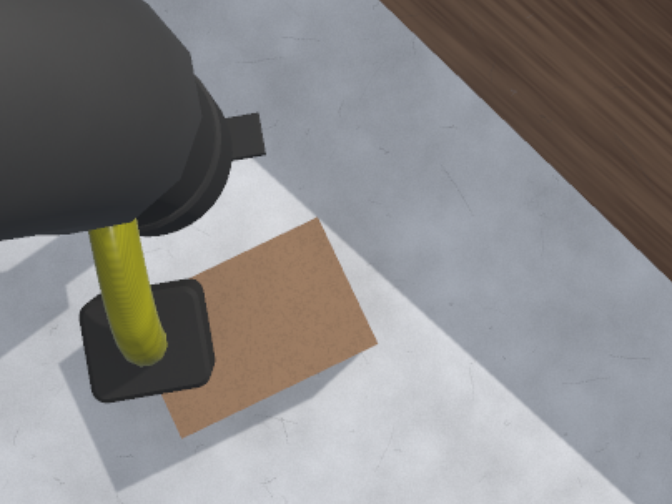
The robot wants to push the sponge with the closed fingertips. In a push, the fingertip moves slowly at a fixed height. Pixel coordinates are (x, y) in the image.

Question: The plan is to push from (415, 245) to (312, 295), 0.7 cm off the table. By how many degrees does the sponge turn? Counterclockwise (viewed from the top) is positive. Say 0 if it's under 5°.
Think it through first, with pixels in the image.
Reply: In the image, it goes mostly left.
The center of mass is at (252, 325).
The push's line passes through the center of mass.
Pushing left, through the center of mass, slides it with almost no turn.
Answer: 0
